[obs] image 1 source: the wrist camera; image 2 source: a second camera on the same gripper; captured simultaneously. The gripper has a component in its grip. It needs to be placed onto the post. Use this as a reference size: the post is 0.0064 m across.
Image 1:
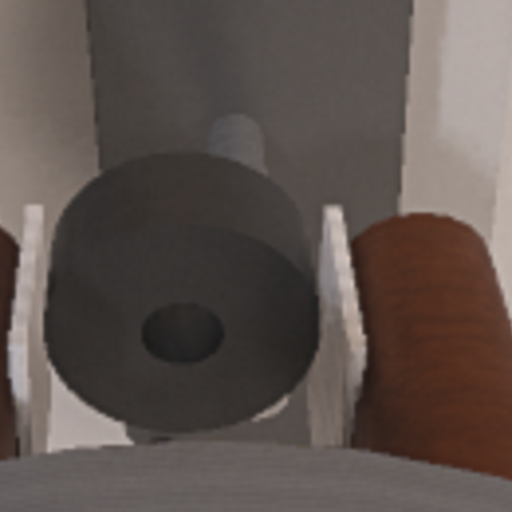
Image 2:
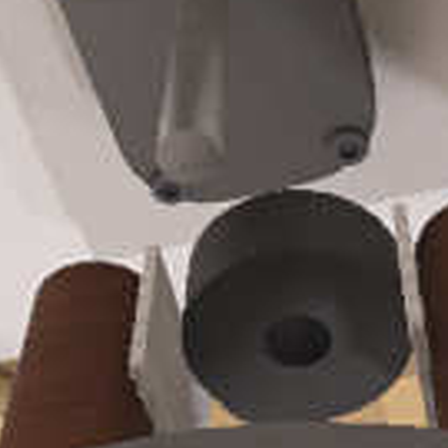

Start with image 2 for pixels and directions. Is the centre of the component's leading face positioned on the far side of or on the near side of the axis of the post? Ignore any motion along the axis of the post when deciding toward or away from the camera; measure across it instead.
far side
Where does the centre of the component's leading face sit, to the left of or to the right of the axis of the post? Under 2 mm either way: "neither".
right
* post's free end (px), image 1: [255, 394]
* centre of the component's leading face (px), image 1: [180, 257]
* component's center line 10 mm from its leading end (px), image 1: [182, 332]
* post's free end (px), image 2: [188, 157]
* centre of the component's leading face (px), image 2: [296, 276]
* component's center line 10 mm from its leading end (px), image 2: [297, 340]
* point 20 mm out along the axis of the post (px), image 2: [174, 286]
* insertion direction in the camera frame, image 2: [-0.01, -0.59, 0.81]
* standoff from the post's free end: 0.2 mm
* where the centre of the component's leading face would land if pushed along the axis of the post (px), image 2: [296, 275]
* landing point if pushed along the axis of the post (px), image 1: [180, 256]
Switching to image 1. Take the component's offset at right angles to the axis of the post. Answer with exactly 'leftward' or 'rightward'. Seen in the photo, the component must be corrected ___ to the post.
rightward
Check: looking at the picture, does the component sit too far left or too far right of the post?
Too far left
